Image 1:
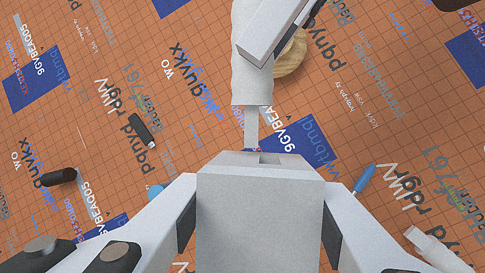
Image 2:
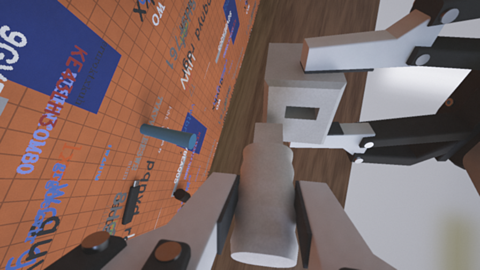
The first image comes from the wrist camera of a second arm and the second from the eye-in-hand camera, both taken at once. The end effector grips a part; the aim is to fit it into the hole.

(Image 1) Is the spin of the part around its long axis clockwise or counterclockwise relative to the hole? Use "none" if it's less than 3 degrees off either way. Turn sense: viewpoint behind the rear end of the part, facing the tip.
none
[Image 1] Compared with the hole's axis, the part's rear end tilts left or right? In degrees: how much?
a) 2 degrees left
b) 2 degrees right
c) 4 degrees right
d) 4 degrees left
a
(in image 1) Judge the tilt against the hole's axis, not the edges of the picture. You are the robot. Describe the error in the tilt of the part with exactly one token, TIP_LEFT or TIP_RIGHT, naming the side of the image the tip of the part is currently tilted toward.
TIP_RIGHT
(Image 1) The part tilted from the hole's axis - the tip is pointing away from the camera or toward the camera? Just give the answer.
Away
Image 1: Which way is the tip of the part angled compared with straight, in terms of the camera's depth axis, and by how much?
Away from the camera, 2°
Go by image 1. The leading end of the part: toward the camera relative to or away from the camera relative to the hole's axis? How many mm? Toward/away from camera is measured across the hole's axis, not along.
14.3 mm away
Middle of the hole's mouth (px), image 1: [269, 159]
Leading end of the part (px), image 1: [251, 145]
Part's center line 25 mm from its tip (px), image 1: [252, 86]
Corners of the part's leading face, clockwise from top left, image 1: [246, 143], [258, 143], [257, 148], [244, 147]
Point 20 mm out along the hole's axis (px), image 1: [272, 104]
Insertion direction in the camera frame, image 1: [-0.04, 0.99, 0.10]
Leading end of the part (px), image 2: [268, 127]
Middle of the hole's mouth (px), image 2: [301, 113]
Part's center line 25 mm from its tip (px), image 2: [266, 171]
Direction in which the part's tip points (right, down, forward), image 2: [0.12, -0.74, 0.66]
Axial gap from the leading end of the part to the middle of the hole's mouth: 2.9 mm
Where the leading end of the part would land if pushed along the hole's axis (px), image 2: [269, 122]
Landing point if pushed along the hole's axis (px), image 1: [251, 152]
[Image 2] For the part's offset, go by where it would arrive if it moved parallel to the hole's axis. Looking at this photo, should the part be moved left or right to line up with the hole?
It should be moved right.
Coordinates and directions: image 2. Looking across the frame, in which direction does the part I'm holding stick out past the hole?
To the left.
